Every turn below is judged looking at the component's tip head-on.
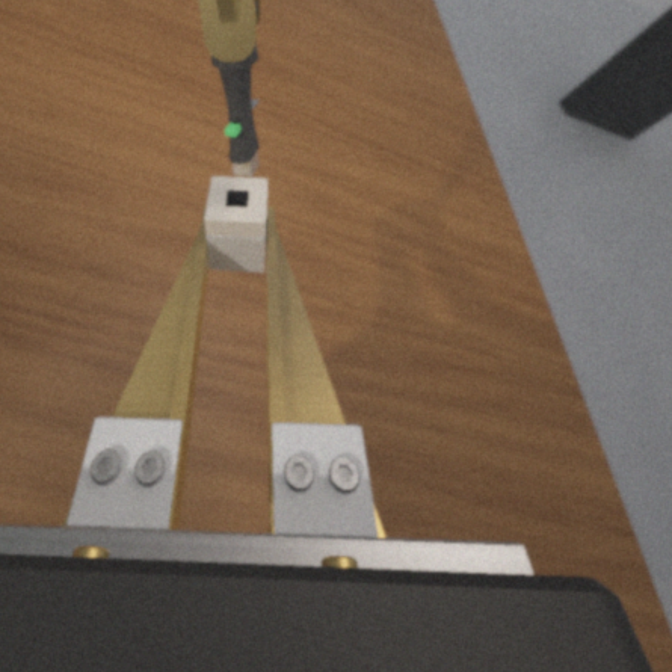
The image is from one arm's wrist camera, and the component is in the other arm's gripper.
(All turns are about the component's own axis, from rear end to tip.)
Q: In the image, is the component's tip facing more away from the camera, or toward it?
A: Away
